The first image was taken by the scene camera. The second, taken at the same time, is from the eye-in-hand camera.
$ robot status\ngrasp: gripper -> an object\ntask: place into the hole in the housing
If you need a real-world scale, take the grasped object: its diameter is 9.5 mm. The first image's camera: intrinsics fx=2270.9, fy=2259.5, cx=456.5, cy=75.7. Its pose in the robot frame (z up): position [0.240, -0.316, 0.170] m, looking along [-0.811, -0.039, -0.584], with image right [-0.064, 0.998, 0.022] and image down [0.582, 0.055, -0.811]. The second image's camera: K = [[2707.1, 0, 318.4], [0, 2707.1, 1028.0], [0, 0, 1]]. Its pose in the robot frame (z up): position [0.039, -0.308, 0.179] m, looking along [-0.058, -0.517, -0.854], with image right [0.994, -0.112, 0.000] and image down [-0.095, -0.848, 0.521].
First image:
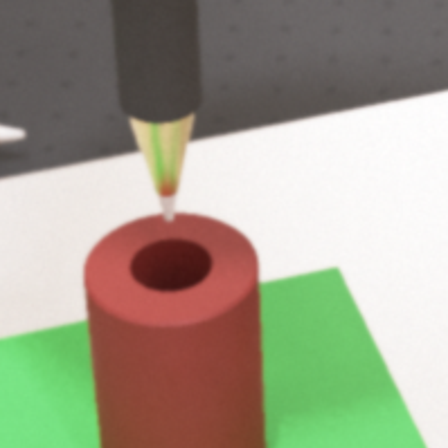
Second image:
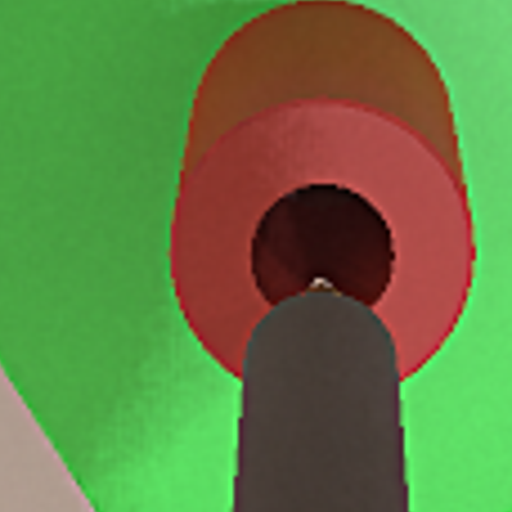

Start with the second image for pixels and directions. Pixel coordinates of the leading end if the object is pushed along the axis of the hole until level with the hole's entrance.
[320, 256]

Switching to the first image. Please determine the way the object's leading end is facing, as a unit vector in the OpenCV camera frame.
[-0.02, 0.81, 0.58]

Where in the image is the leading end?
[168, 218]

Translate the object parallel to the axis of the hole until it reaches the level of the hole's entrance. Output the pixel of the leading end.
[172, 264]

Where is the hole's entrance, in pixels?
[171, 265]

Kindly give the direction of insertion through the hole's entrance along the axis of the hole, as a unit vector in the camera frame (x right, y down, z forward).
[-0.02, 0.81, 0.58]

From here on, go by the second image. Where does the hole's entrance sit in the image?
[322, 257]

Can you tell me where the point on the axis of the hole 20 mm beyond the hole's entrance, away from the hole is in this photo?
[322, 345]

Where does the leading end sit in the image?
[320, 285]

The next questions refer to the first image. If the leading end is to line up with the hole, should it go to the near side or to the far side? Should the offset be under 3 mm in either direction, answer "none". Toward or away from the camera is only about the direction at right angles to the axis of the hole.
none

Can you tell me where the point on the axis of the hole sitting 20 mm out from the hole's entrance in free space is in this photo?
[162, 133]

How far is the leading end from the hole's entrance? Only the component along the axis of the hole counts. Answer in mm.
7.2 mm
